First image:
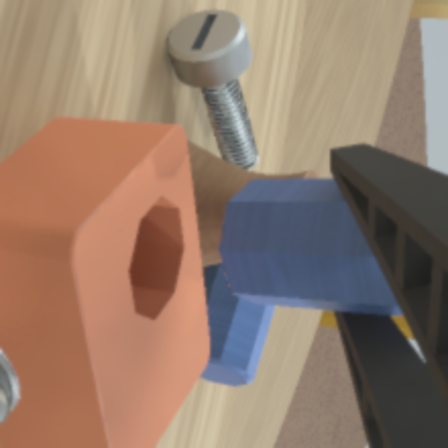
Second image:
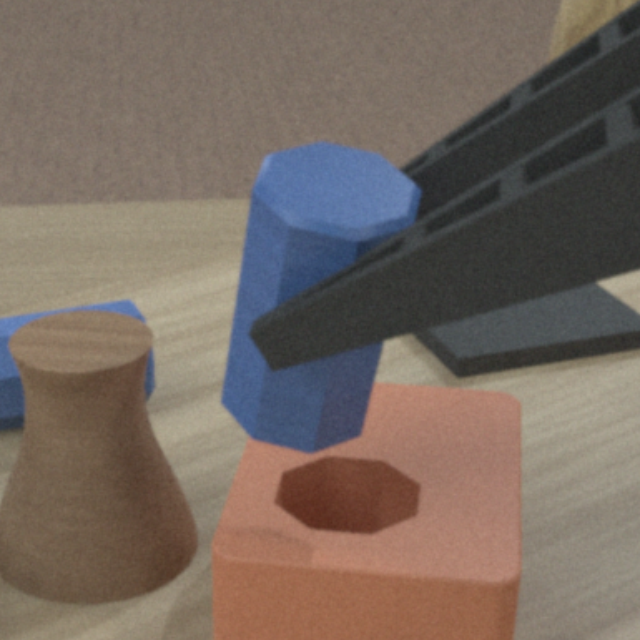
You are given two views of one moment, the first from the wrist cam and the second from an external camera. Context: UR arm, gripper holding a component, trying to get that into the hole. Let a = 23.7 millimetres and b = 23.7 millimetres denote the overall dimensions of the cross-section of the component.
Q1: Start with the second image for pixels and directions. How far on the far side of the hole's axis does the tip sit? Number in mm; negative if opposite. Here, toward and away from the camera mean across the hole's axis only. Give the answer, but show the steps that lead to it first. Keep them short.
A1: The second image: tip at (294, 406), hole at (347, 493)
The first image: tip at (249, 241), hole at (158, 258)
Let g be the gap along the axis, d the offset away from the second image's camera, and s the offset to the right in the second image
s ≈ -9.4 mm
In the second image it looks 14.2 mm out along the axis: 0.85 g + 0.53 d + 0.01 s = 14.2
In the first image it looks -6.2 mm across the axis (down is positive): 0.73 d + 0.68 s = -6.2
Solving: g = 16.7 mm, d = 0.3 mm
=> 0.3
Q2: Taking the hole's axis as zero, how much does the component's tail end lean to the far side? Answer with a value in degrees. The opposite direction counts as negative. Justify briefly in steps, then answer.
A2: If it were straight, the component would be seen about 62° from end-on
It's seen about 49° from end-on
Its tail end leans 62 - 49 = 13° to the near side, so its tip points to the far side
=> -13
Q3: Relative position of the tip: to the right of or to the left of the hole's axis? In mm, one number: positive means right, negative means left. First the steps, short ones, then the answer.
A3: Tip at (294, 406), hole at (347, 493)
Gap along the axis ≈ 16.7 mm
Pushed straight in, it lands at (293, 491)
Its miss has a component of 54.5 px left
Scale that way ≈ 5.8 px/mm
Offset = 54.5 / 5.8 = 9.4 mm
=> -9.4
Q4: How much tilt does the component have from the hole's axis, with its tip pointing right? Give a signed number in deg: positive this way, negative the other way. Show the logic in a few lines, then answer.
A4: Tip at (294, 406)
30 mm back along its center line: (324, 259)
If it were straight, that would be at (297, 237)
The difference has a component of 27.2 px right
At about 6.5 px/mm, that's 27.2 / 6.5 = 4.2 mm
Its tail end leans asin(4.2 / 30) = 8° that way, so its tip points left
=> -8
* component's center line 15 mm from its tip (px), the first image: (313, 244)
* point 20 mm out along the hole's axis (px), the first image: (249, 272)
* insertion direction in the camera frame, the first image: [-0.83, -0.08, 0.55]
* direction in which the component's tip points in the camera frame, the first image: [-0.68, 0.02, 0.73]
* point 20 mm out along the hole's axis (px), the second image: (352, 390)
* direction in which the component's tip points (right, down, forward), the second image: [-0.11, 0.73, 0.68]
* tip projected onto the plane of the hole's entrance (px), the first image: (176, 232)
